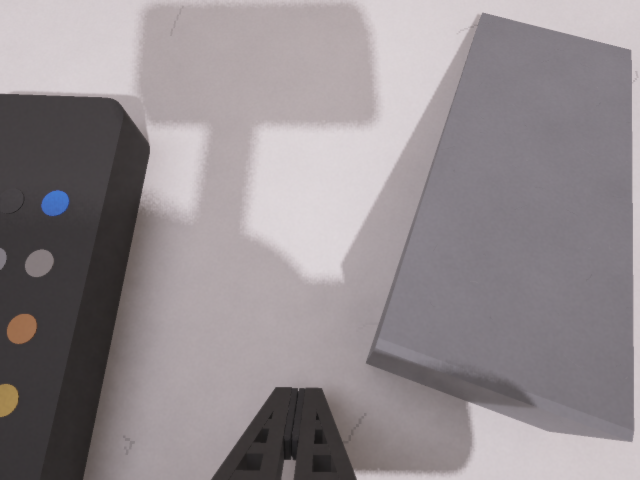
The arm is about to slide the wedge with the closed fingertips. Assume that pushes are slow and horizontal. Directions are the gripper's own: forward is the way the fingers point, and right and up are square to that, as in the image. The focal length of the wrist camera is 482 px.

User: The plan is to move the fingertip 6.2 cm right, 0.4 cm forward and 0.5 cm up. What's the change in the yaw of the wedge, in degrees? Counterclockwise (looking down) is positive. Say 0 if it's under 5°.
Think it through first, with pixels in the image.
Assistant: The push goes from [298, 397] to [552, 374].
In the image, it goes mostly right.
The center of mass is at [509, 231]. Projected to the push's height, it's at [501, 239].
The push's line passes below the center of mass.
Pushing right, below the center of mass, turns it counterclockwise.
Answer: 15

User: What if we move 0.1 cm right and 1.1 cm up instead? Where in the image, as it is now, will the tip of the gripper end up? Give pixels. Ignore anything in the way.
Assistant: [303, 357]

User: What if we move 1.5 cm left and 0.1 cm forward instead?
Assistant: [238, 393]

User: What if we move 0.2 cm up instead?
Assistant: [298, 390]
